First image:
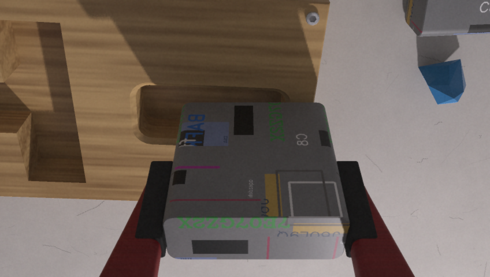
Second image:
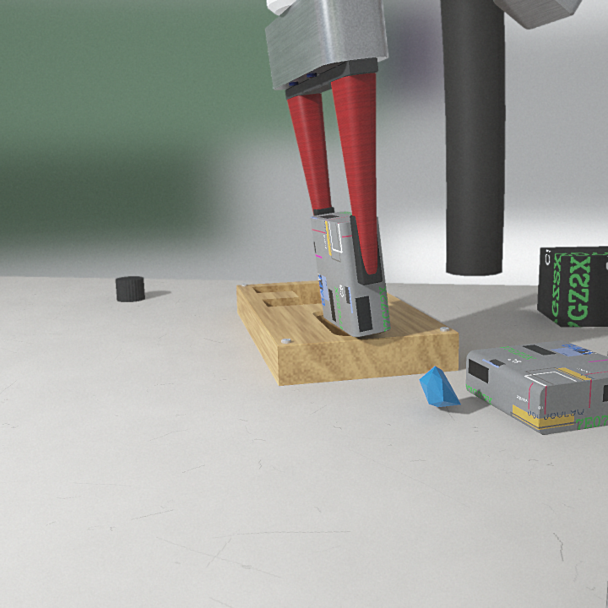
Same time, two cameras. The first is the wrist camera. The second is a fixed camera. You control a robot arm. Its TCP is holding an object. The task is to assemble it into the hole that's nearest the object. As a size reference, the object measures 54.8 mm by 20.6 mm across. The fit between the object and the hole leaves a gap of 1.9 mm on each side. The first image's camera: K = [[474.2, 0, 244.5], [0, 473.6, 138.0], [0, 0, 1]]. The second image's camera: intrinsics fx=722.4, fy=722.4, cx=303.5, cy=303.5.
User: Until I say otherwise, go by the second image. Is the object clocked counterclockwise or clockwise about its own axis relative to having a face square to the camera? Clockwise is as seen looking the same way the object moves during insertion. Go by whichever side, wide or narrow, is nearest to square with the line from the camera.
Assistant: Counterclockwise
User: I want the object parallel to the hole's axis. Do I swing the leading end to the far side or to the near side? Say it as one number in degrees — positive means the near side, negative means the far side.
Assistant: 1.2
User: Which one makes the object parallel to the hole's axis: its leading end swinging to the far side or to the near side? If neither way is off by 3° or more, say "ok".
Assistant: ok
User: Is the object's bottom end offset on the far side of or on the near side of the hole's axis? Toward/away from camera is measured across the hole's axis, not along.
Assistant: Near side
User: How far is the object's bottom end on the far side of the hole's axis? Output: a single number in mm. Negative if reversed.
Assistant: -16.2
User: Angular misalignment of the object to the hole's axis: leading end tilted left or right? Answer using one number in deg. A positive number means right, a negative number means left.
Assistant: 6.4
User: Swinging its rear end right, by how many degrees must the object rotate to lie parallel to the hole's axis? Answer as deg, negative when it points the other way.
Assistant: 6.4
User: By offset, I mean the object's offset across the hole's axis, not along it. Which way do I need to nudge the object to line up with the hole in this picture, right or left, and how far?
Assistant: Left, 4.4 mm
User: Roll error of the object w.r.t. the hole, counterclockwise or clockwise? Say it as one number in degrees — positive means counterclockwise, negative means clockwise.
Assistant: 3.5
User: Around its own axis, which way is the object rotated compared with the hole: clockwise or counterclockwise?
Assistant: Counterclockwise
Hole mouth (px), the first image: (210, 117)
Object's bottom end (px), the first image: (253, 123)
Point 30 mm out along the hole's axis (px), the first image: (206, 162)
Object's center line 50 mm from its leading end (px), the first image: (255, 223)
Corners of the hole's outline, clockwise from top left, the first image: (133, 86), (287, 93), (281, 145), (138, 139)
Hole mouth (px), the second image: (347, 321)
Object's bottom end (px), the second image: (355, 323)
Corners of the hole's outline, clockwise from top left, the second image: (314, 312), (354, 309), (385, 332), (339, 335)
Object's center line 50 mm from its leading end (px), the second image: (343, 229)
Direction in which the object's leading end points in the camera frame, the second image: [0.14, 0.97, 0.21]
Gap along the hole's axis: 3.0 mm
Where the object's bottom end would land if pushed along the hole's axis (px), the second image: (355, 328)
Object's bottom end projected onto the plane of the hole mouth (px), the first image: (253, 119)
